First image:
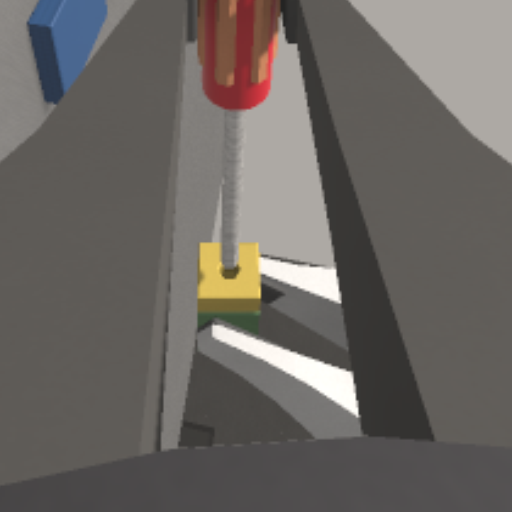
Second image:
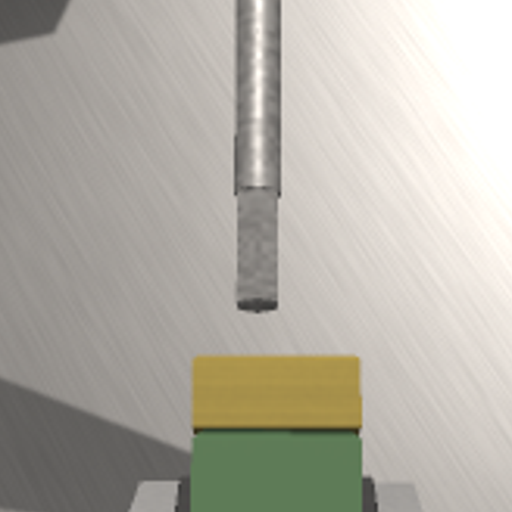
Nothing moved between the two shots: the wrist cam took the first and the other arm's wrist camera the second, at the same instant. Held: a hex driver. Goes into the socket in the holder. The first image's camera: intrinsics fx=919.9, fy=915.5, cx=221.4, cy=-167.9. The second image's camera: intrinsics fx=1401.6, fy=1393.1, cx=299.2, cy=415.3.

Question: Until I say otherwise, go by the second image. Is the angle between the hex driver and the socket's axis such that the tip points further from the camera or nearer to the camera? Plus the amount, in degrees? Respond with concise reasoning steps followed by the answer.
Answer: Tip at x=257, y=307
20 mm back along its center line: x=258, y=85
If it were straight, that would be at x=258, y=85
The difference has a component of 0.0 px nearer to the camera
At about 5.07 px/mm, that's 0.0 / 5.07 = 0.0 mm
Its back end leans asin(0.0 / 20) = 0° that way
Answer: 0°
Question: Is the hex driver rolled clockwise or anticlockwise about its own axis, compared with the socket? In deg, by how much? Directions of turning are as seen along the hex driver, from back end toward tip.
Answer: Can't tell exactly from this view: somewhere between 13° clockwise and 18° anticlockwise. I'd look again from closer, or from another side.
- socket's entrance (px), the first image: x=228, y=268
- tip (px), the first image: x=229, y=261
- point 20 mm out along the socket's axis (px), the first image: x=230, y=216
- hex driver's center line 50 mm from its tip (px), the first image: x=235, y=113
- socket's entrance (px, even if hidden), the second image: x=276, y=375
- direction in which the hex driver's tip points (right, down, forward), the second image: [0.00, 0.98, -0.21]
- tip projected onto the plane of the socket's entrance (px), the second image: x=256, y=375
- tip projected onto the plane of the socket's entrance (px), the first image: x=228, y=276
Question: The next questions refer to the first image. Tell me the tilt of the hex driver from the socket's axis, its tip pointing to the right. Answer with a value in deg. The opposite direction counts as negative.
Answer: 0
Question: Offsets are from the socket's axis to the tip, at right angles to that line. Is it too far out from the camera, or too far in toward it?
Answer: Too far in toward the camera, 1.6 mm.
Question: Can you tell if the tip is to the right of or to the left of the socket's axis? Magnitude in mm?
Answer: right, 0.1 mm
